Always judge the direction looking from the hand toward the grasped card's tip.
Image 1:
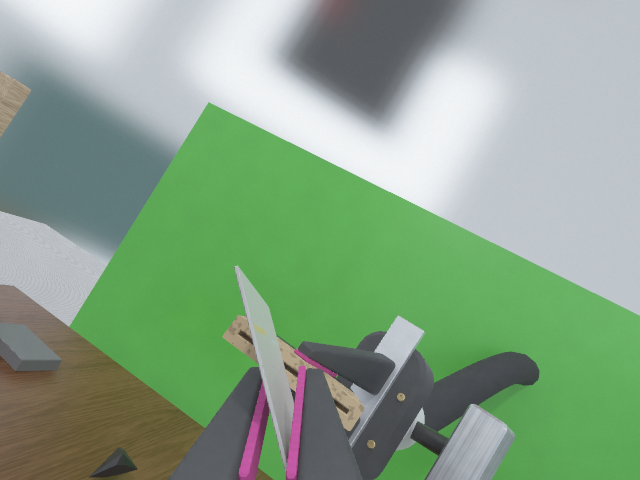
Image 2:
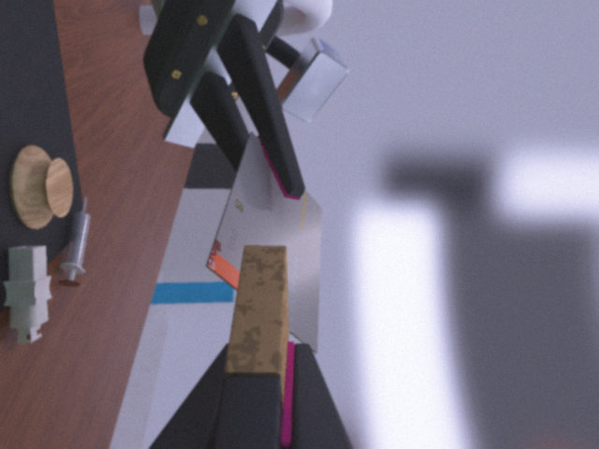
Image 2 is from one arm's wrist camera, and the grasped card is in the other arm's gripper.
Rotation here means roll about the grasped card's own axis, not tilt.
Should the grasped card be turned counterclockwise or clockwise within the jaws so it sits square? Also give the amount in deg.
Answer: 17.8° clockwise
